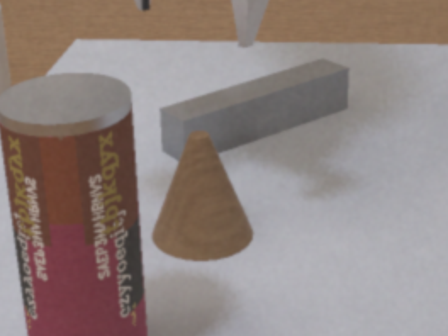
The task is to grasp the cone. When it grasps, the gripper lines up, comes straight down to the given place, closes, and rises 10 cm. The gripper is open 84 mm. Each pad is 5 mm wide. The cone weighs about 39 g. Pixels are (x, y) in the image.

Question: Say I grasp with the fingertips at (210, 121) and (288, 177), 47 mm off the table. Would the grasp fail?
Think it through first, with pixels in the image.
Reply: Way in: clear.
Between the pads: nothing. They close 16 mm to the side of it.
Answer: Yes.
